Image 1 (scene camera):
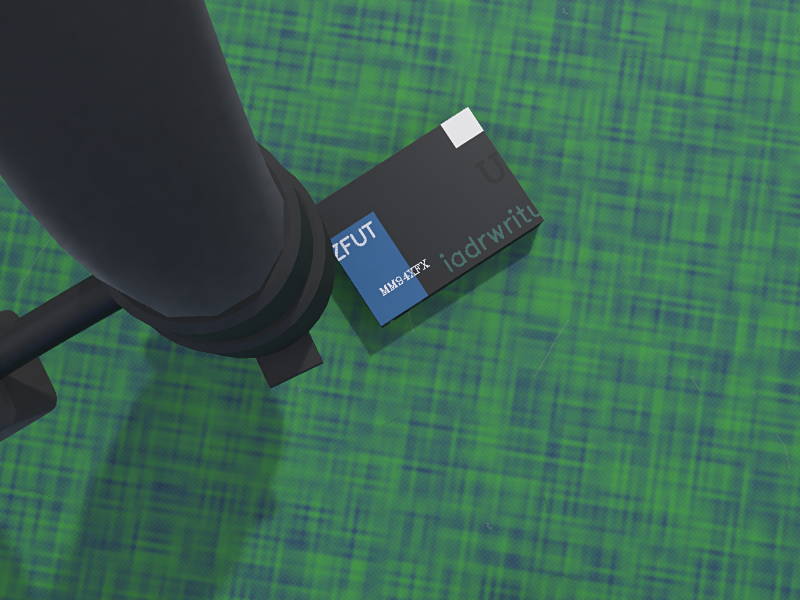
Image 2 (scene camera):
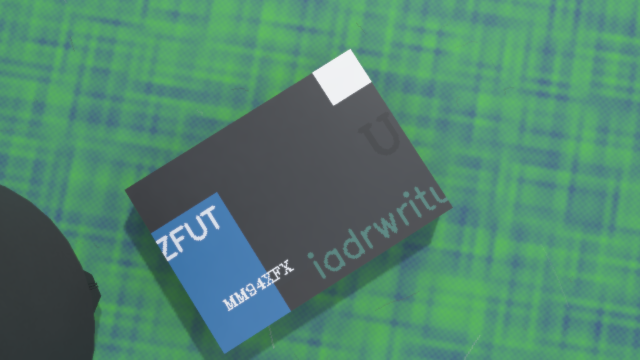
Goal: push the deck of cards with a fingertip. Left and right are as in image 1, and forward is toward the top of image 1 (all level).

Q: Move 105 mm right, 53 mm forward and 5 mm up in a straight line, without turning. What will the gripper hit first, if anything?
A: The deck of cards
